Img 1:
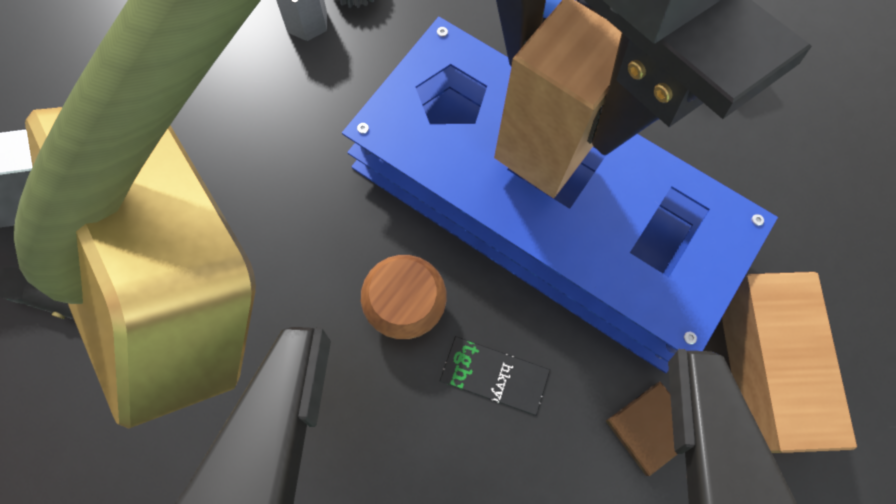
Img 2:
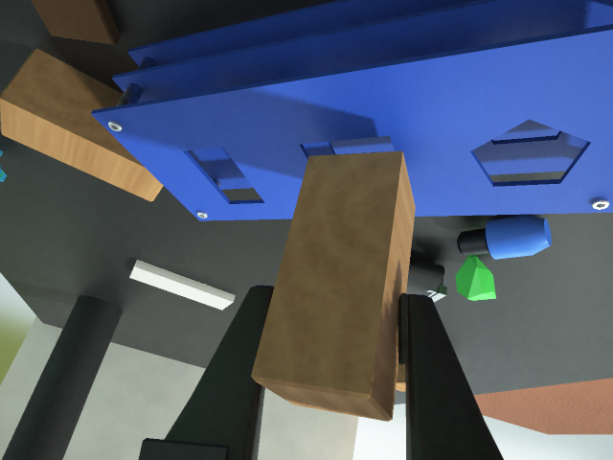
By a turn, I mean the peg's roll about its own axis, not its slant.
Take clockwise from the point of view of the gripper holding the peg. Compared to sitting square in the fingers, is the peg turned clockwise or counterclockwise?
Counterclockwise
